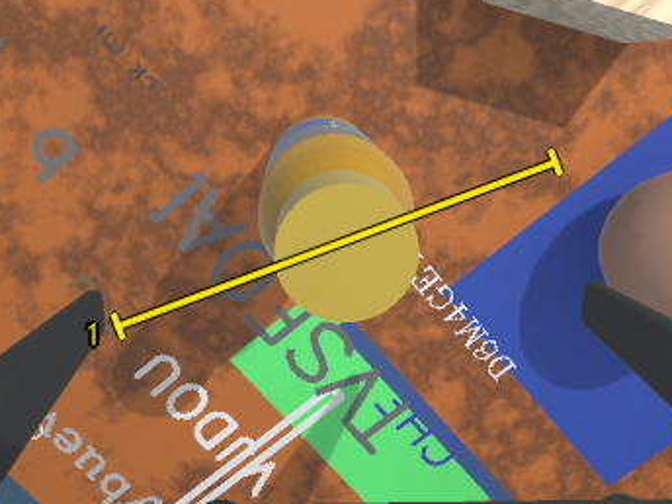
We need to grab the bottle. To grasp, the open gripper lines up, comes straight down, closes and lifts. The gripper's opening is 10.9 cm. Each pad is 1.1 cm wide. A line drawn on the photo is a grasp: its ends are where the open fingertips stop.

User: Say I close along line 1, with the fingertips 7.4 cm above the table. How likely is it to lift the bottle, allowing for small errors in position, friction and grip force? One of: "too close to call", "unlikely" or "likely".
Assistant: likely
